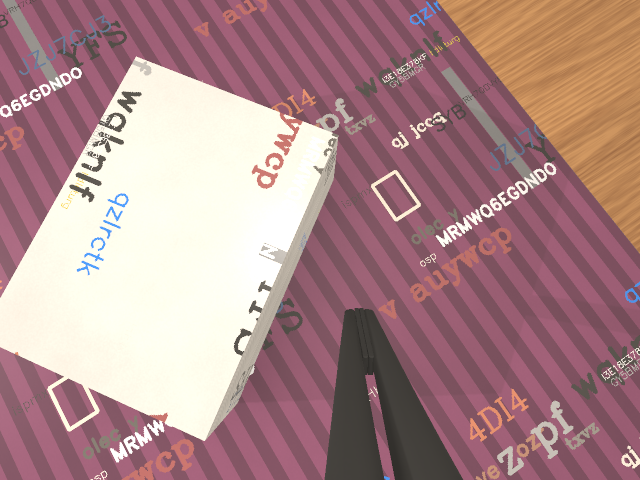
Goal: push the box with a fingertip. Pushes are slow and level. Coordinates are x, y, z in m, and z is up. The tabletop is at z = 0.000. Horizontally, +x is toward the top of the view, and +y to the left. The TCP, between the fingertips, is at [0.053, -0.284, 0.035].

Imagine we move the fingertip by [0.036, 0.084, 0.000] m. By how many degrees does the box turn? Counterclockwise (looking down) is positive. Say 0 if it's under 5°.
0

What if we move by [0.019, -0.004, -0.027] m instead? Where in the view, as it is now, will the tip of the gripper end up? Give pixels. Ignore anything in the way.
[361, 276]

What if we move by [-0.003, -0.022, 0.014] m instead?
[417, 324]

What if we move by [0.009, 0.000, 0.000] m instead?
[358, 295]
